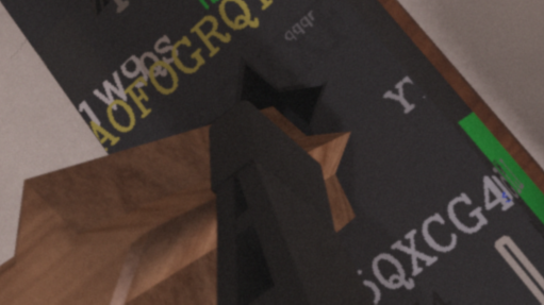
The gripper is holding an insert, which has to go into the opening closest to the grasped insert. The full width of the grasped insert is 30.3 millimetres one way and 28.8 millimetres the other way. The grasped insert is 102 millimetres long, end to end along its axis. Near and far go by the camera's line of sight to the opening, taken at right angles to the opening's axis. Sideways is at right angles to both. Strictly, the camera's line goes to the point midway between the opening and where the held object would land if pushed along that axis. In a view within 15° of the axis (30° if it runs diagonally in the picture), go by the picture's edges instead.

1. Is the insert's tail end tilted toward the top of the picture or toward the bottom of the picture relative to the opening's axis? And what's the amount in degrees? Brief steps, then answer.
Tip at [298, 172]
50 mm back along its center line: [215, 217]
If it were straight, that would be at [214, 213]
The difference has a component of 3.4 px toward the bottom of the picture
At about 5.75 px/mm, that's 3.4 / 5.75 = 0.6 mm
Its tail end leans asin(0.6 / 50) = 1° that way, so its tip points toward the top of the picture
Answer: down, 1 degree

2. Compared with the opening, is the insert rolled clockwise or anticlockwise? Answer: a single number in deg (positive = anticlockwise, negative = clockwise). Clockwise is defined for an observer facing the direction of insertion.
-1

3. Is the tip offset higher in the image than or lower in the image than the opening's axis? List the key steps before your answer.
Tip at [298, 172], opening at [269, 129]
Gap along the axis ≈ 0.3 mm
Pushed straight in, it lands at [299, 172]
Its miss has a component of 50.3 px toward the bottom of the picture
Scale that way ≈ 4.43 px/mm
Offset = 50.3 / 4.43 = 11.4 mm
Answer: lower

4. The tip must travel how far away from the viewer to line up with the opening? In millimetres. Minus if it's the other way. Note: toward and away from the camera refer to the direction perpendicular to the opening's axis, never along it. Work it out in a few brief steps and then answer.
Tip at [298, 172], opening at [269, 129]
Gap along the axis ≈ 0.3 mm
Pushed straight in, it lands at [299, 172]
Its miss has a component of 11.6 px toward the viewer
Scale that way ≈ 4.11 px/mm
Offset = 11.6 / 4.11 = 2.8 mm
Answer: 2.8
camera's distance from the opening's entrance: 21.5 cm
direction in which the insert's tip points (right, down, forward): [0.41, 0.00, 0.91]
